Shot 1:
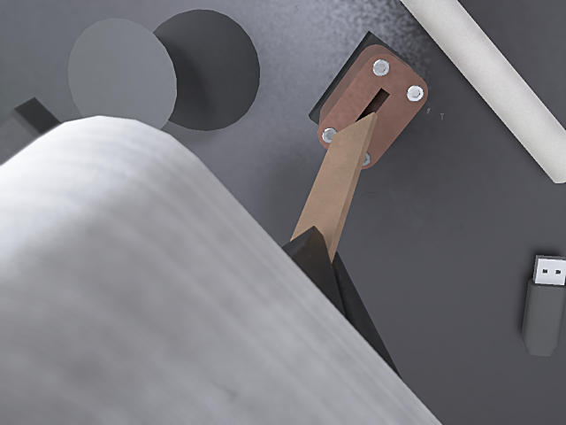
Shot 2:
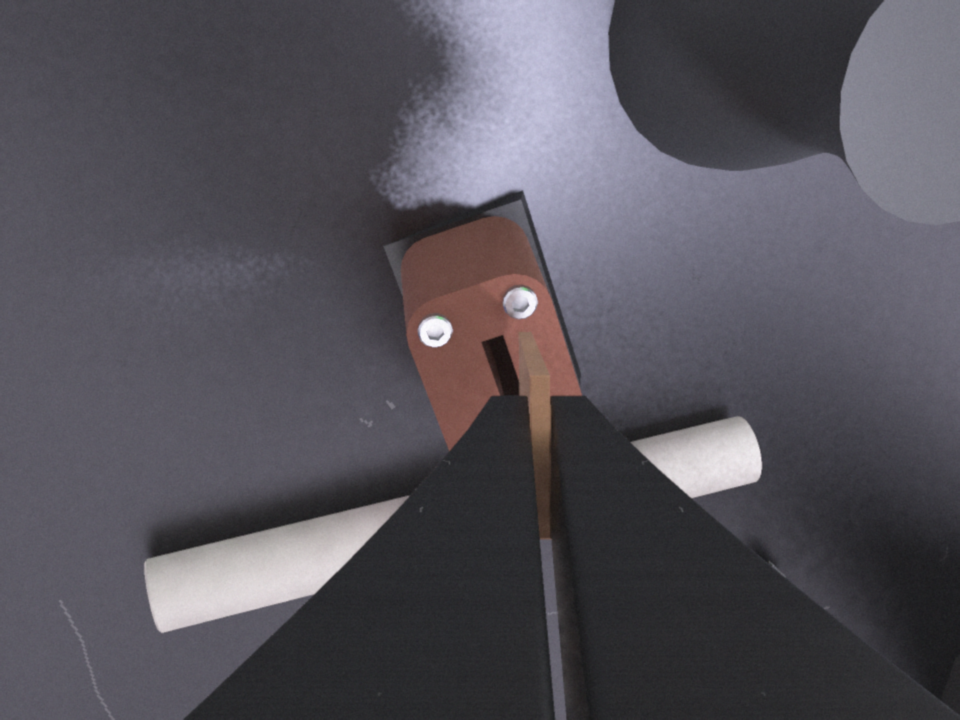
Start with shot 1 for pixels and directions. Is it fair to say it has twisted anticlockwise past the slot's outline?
No
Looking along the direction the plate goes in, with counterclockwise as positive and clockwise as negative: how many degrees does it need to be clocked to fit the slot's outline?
17.7°
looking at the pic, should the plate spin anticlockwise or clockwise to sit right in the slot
anticlockwise
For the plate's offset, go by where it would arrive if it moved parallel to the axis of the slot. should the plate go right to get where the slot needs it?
yes
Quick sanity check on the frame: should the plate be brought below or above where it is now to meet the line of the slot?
Above
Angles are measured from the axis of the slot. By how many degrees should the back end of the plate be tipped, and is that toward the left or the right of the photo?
12.0°, toward the right.
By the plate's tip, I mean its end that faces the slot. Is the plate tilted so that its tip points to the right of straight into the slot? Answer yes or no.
yes
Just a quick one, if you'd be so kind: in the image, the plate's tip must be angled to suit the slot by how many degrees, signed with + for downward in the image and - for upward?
+17.2°
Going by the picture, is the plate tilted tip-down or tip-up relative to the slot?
tip-up
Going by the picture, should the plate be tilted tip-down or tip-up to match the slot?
tip-down
